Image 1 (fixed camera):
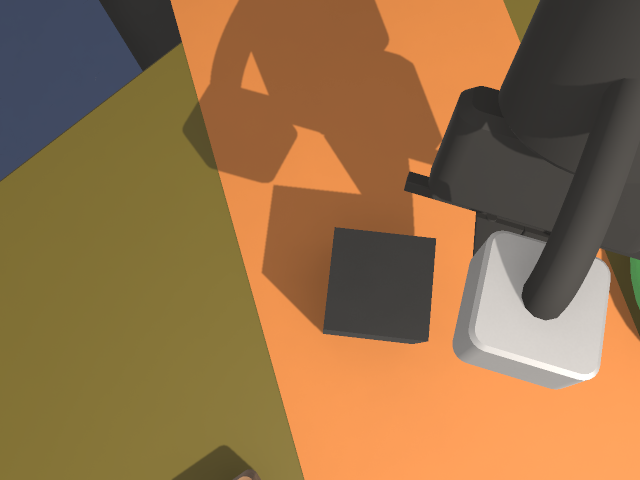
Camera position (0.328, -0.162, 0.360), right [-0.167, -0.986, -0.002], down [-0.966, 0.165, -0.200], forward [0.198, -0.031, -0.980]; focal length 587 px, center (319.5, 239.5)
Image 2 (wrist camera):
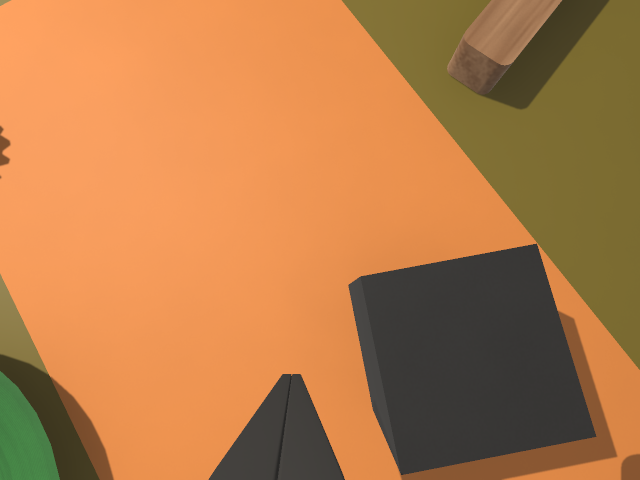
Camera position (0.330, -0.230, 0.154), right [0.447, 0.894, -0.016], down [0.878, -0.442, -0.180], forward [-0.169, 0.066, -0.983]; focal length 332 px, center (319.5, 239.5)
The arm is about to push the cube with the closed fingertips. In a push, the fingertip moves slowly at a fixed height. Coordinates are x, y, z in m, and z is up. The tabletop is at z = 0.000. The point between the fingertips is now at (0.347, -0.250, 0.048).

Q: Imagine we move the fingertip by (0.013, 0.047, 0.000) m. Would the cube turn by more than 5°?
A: No

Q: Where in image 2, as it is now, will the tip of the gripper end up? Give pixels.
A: (448, 351)

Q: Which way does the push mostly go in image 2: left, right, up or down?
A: right

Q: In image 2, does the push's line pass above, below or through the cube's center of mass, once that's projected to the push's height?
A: Through it

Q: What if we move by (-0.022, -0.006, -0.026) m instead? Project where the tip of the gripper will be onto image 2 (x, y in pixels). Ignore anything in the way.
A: (260, 319)

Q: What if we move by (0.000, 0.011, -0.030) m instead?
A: (325, 350)

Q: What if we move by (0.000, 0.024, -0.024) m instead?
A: (354, 337)

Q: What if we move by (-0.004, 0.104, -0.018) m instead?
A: (541, 229)

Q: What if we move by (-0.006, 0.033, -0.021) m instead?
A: (369, 311)
